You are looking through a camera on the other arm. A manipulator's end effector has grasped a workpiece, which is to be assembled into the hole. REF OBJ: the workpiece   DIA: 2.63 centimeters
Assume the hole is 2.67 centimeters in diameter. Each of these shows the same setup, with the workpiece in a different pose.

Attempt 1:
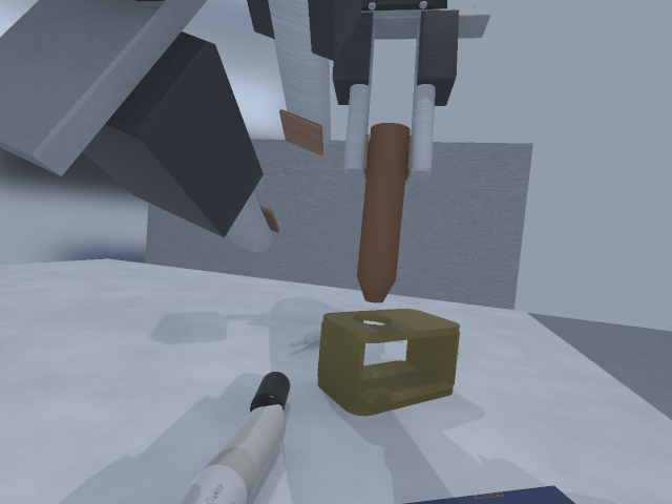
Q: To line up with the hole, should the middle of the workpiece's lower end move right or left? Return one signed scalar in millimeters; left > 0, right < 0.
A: 0

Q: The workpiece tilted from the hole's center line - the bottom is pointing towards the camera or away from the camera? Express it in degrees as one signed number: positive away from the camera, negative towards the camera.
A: -2.2

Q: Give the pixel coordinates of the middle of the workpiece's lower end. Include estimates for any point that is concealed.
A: [373, 301]

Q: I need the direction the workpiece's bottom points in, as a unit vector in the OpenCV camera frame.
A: [-0.09, 1.00, 0.02]

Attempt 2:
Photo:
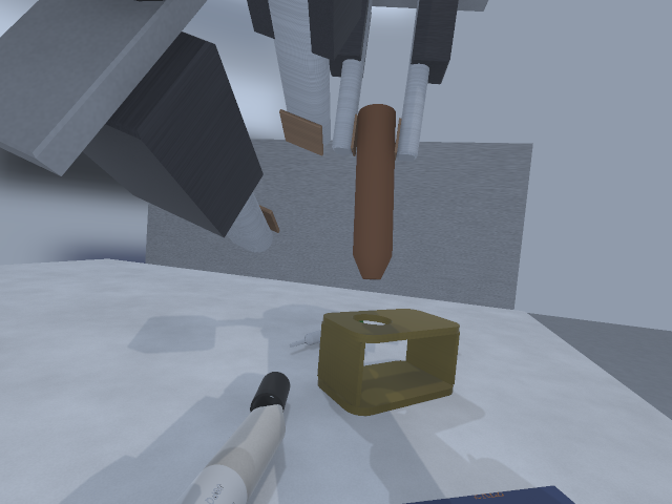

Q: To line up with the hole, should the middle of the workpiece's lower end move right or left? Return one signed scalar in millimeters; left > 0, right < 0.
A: -3

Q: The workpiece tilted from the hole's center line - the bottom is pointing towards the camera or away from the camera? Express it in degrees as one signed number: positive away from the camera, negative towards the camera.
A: -9.8

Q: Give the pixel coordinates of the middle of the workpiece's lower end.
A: [371, 279]

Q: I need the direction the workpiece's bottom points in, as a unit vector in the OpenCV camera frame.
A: [-0.04, 0.99, -0.12]

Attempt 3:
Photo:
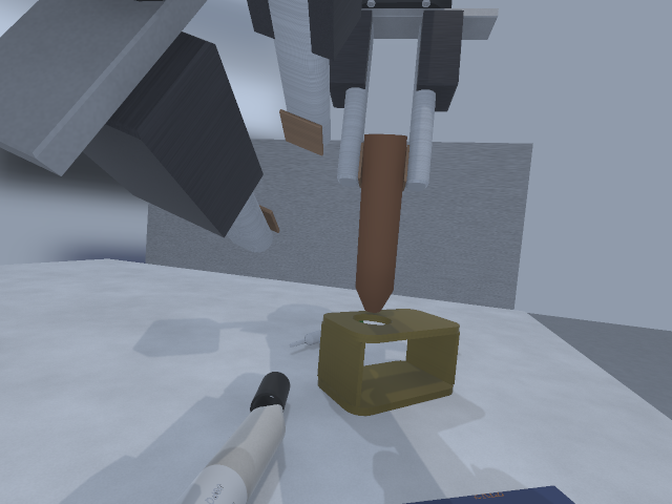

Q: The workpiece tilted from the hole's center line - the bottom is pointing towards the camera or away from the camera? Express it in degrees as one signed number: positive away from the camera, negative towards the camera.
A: 12.4

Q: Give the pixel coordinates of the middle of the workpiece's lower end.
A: [372, 309]

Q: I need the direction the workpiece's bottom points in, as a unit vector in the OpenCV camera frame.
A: [-0.04, 0.96, 0.27]

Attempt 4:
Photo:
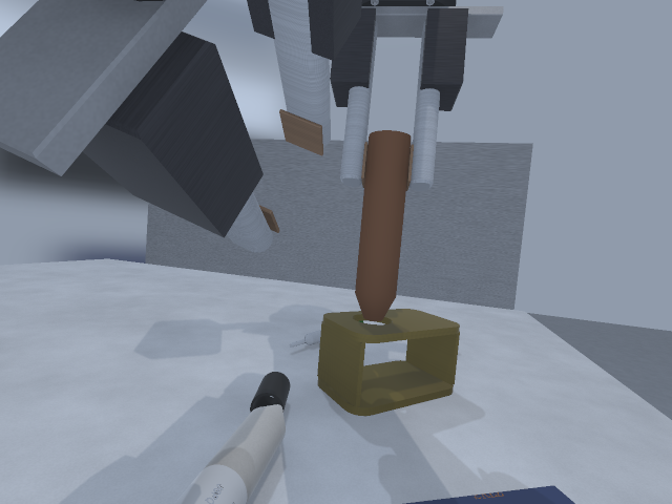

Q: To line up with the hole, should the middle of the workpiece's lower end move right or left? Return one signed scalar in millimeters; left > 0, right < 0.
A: 1

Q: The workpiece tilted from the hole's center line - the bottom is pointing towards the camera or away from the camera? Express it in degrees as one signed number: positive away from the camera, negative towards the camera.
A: 0.0

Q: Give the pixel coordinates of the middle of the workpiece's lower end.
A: [373, 318]

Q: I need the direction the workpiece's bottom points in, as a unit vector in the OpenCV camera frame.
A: [-0.08, 0.99, 0.06]

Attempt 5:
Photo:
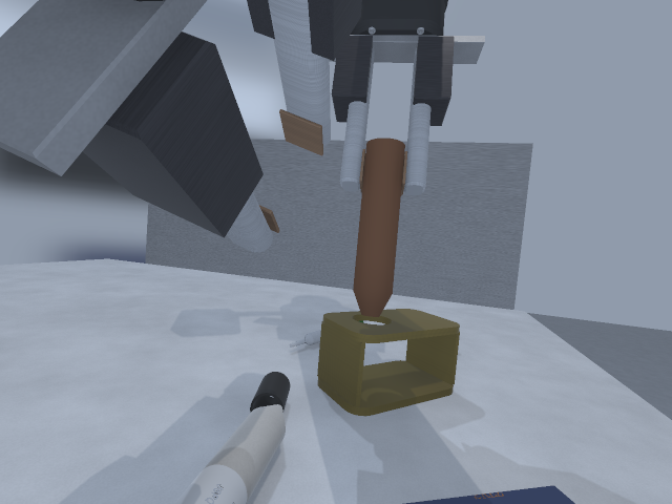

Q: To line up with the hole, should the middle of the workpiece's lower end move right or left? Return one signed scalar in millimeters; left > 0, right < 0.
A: -1

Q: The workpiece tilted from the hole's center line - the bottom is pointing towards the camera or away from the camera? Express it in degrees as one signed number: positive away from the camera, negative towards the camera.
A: -6.3

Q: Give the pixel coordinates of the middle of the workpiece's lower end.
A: [370, 315]

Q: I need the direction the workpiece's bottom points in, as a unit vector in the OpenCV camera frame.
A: [-0.10, 0.99, -0.05]

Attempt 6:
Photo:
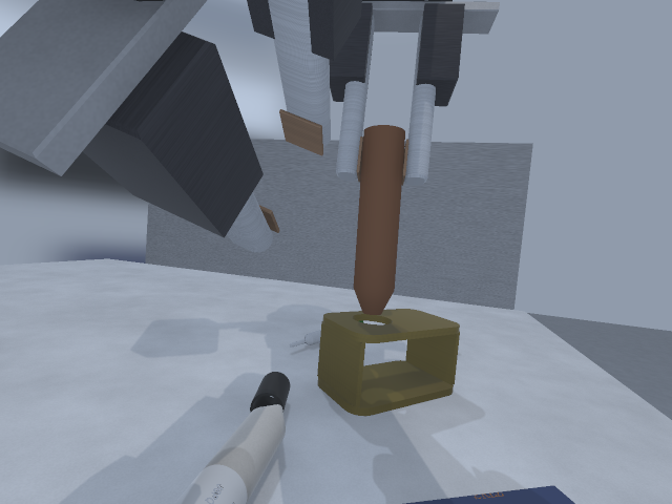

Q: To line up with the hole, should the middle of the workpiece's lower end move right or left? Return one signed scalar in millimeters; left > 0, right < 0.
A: 0

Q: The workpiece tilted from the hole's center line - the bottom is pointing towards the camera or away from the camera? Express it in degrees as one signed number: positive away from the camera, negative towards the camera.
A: -1.7

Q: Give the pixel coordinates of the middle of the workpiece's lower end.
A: [372, 313]

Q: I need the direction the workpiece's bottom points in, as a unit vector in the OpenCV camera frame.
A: [-0.07, 1.00, 0.02]

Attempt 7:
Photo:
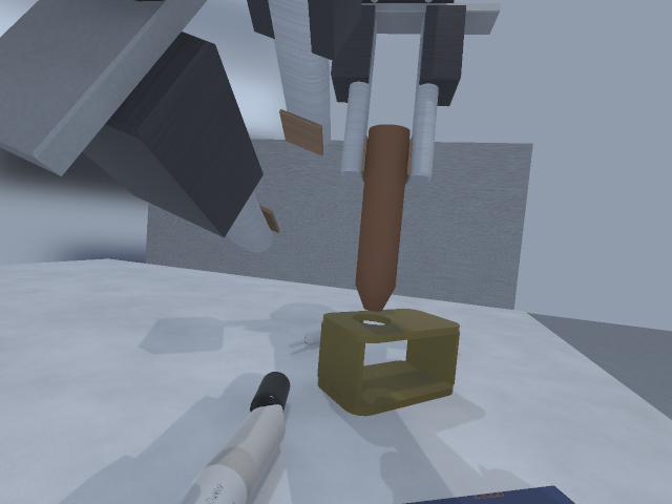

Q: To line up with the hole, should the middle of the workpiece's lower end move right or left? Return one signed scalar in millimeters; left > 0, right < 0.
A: 0

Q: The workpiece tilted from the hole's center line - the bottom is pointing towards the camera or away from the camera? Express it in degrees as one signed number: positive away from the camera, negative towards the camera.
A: 0.0

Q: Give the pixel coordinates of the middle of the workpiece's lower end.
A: [373, 309]

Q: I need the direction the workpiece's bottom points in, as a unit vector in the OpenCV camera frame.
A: [-0.08, 0.99, 0.06]

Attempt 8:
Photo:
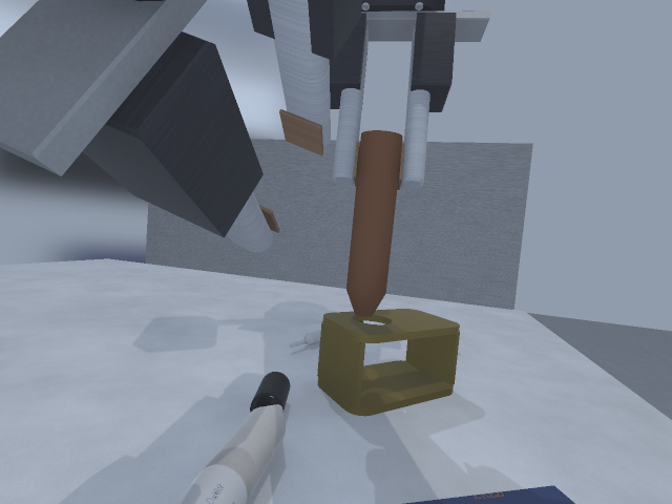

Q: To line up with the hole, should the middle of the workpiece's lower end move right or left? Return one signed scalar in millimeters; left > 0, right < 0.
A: -6

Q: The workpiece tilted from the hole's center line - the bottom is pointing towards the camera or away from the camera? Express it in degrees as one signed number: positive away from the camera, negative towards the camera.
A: 2.4

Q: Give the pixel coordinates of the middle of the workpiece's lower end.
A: [363, 314]

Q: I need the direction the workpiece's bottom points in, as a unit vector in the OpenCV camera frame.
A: [-0.09, 0.99, 0.10]
